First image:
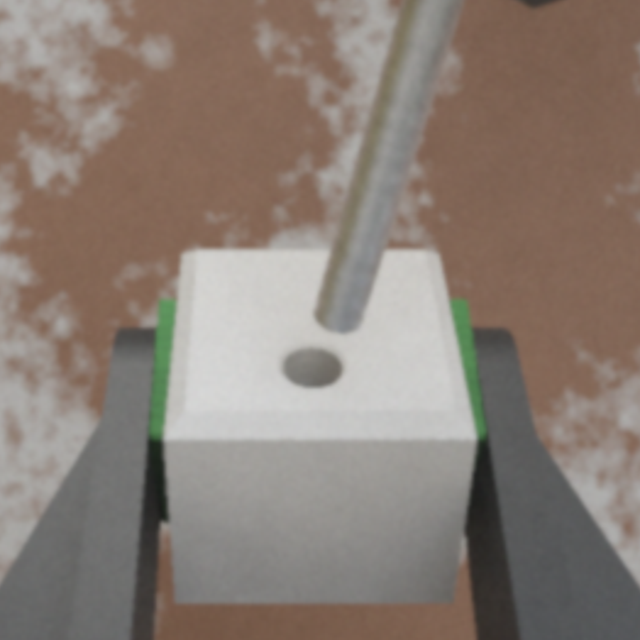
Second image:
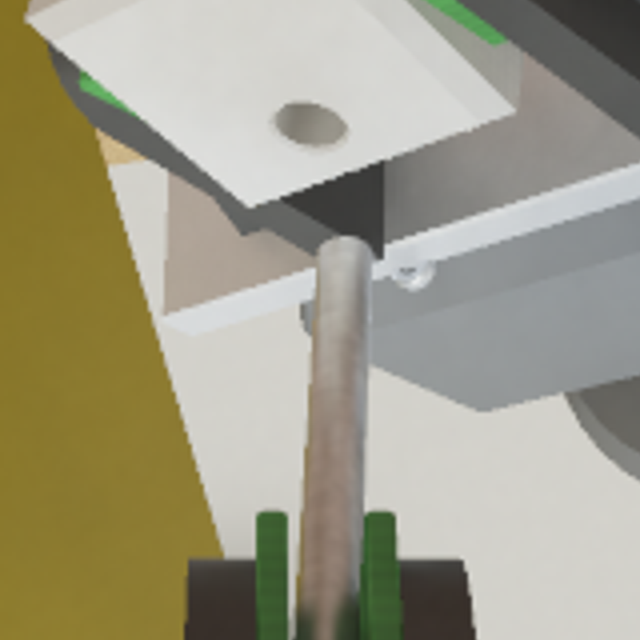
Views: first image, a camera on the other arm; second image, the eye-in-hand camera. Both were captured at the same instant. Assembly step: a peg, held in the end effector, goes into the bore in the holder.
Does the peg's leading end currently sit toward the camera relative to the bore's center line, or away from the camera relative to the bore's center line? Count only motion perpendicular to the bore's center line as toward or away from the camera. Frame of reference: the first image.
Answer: toward
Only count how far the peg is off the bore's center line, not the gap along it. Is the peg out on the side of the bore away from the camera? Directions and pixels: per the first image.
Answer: No
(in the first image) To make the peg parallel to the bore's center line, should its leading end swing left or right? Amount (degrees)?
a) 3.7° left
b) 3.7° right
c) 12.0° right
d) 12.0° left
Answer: c
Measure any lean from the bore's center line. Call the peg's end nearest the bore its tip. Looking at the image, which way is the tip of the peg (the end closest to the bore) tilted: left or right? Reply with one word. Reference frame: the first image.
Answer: left
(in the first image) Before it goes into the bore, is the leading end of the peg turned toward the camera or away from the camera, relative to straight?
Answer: toward
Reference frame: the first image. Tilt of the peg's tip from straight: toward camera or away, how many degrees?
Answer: Toward, 5.3°
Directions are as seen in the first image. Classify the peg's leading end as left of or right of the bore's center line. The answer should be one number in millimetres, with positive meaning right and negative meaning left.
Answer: 2
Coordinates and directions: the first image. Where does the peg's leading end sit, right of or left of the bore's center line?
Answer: right
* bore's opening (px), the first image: [312, 364]
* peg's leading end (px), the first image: [335, 322]
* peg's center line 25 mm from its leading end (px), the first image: [411, 71]
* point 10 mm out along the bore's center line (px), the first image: [314, 284]
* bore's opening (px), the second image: [309, 128]
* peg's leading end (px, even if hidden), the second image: [345, 252]
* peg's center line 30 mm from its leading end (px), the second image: [331, 544]
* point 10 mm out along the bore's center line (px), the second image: [288, 224]
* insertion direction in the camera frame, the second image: [0.18, -0.84, 0.50]
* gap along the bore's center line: 10 mm
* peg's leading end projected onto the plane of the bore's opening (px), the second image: [363, 157]
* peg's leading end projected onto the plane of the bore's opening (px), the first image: [332, 402]
